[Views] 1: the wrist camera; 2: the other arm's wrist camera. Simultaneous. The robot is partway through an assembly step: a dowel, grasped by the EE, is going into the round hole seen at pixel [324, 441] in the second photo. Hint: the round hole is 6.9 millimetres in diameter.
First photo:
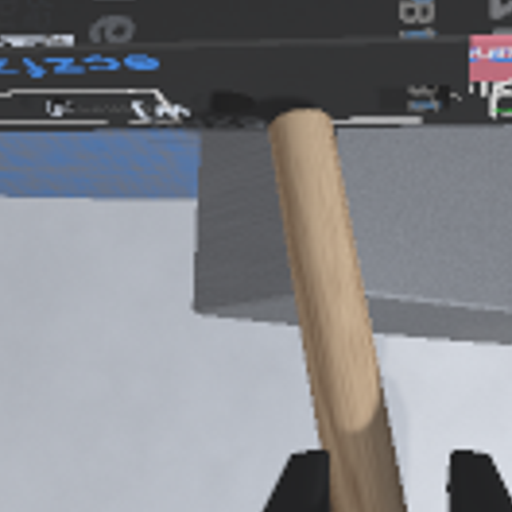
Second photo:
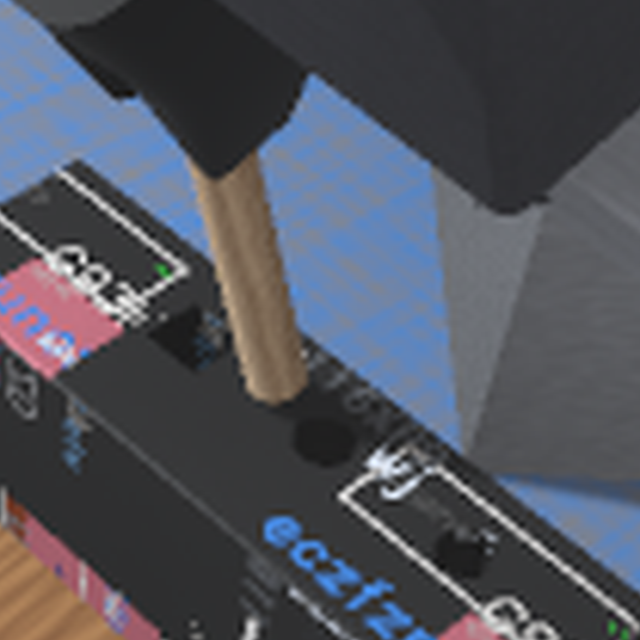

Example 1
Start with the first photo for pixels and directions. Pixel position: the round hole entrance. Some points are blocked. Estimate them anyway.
(223, 102)
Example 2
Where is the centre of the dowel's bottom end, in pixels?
(299, 122)
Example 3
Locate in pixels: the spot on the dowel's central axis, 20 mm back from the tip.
(331, 304)
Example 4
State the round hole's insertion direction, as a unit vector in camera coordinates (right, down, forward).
[0.00, -0.94, 0.34]
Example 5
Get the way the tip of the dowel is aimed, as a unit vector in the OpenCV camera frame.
[-0.19, -0.82, 0.54]
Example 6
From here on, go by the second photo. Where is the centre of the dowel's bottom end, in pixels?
(278, 382)
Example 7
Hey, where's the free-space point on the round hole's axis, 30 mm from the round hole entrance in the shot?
(372, 225)
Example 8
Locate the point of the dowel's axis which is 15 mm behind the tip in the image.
(253, 280)
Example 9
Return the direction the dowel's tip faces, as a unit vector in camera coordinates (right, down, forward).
[0.25, 0.59, 0.76]
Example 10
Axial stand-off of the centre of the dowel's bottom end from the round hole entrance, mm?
2 mm
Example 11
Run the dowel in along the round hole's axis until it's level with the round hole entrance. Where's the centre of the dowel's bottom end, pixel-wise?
(275, 395)
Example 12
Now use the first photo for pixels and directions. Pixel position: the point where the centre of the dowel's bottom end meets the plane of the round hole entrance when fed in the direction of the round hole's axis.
(300, 103)
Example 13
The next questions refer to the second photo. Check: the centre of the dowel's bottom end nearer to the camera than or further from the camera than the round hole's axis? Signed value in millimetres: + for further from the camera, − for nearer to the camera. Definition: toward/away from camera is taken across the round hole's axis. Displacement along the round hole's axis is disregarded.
+5
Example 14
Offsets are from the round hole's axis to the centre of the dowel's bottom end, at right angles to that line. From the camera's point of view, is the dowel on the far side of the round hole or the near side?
The far side
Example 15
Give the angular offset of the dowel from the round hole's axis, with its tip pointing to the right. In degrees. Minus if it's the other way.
+17
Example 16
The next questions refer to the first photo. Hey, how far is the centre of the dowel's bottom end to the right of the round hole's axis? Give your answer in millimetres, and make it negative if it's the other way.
+8
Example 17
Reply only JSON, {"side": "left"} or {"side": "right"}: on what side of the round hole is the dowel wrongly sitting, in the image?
{"side": "right"}
